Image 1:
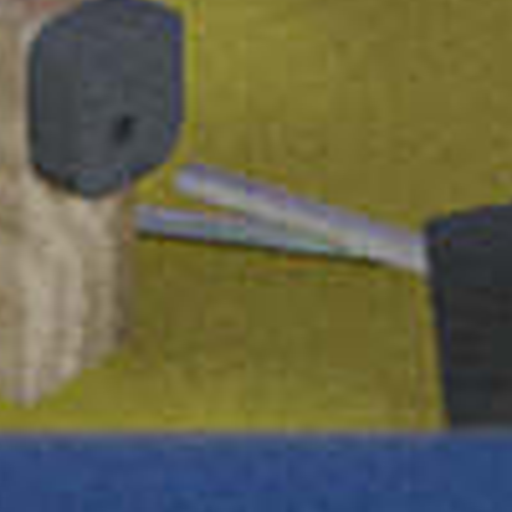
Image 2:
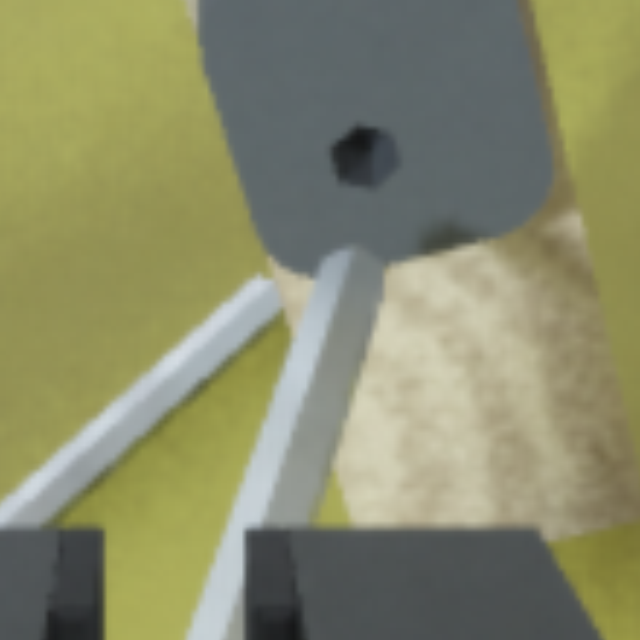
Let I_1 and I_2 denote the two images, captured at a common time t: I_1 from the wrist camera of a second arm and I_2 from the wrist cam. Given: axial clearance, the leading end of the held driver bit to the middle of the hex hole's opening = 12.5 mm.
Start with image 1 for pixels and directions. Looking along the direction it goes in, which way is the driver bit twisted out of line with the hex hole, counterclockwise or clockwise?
It's twisted 17° clockwise out of line.
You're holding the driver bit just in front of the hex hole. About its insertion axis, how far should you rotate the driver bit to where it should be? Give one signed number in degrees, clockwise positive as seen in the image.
-17°
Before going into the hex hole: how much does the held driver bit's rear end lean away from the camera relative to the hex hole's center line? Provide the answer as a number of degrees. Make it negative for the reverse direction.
-12
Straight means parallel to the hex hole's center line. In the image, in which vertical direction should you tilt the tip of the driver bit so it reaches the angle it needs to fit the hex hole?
Up
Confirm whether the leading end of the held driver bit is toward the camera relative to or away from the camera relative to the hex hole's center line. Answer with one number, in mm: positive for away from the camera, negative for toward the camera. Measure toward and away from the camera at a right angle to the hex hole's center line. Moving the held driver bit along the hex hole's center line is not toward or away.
-0.6
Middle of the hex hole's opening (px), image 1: (123, 131)
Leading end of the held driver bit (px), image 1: (187, 178)
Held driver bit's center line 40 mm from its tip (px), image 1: (416, 254)
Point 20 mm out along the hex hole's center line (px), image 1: (243, 181)
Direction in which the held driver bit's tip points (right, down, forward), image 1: [-0.67, -0.22, 0.71]
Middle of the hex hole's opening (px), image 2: (365, 157)
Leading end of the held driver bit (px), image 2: (354, 276)
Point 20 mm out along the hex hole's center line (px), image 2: (382, 309)
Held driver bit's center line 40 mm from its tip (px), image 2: (256, 573)
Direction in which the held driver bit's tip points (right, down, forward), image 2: [0.19, -0.53, 0.83]
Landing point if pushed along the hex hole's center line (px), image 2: (345, 184)
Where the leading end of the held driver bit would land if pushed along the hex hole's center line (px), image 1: (113, 146)
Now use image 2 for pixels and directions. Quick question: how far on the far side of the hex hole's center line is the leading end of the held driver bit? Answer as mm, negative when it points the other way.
1.8
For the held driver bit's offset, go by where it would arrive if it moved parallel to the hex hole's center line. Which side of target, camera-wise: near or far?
Far.
